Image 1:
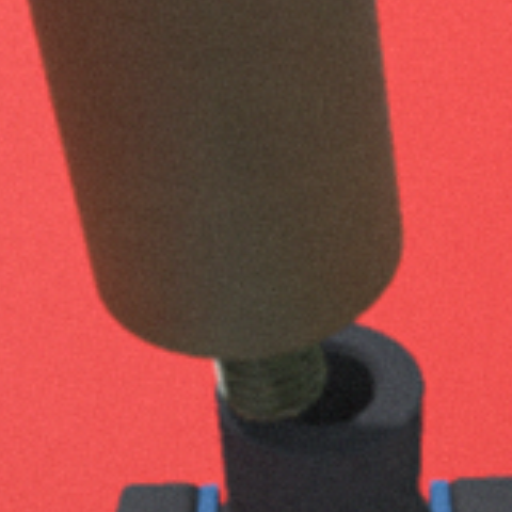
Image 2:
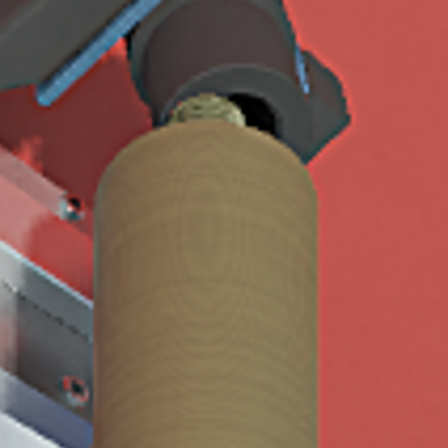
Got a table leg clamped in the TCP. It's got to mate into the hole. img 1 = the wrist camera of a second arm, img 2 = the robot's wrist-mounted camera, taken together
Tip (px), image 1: (273,381)
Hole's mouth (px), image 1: (319,381)
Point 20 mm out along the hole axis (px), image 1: (313,201)
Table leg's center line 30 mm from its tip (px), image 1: (226,118)
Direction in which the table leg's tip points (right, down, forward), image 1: [0.07, 0.71, 0.70]
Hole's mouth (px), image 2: (236,135)
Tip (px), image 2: (206,127)
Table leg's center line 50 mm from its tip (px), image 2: (205,417)
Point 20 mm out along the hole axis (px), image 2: (263,227)
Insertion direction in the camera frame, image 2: [-0.14, -0.62, 0.77]
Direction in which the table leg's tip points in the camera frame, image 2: [0.00, -0.67, 0.75]
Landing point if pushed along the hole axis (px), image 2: (205,122)
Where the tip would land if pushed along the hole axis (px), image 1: (273,390)
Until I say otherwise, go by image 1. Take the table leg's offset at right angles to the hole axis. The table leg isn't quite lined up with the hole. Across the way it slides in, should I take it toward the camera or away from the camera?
away
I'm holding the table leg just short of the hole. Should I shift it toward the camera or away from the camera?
I should shift it away from the camera.
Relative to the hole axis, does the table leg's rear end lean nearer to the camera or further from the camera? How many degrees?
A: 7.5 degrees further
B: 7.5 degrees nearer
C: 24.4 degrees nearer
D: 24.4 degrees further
B
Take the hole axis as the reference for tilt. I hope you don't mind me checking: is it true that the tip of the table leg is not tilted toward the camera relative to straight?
Yes
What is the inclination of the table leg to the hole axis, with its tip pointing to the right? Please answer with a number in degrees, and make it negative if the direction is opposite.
3.9
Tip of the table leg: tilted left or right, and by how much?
Right by 3.9°
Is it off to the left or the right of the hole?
left
